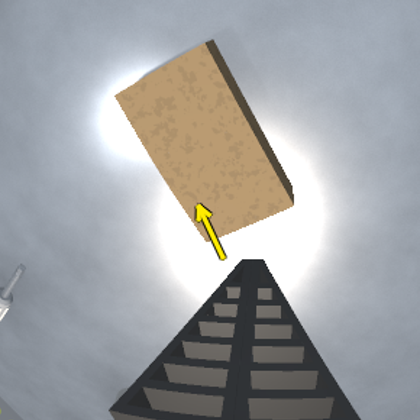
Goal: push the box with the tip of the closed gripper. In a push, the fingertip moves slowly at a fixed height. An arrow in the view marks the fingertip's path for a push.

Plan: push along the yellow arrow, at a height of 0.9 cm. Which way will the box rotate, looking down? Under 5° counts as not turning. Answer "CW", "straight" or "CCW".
CW
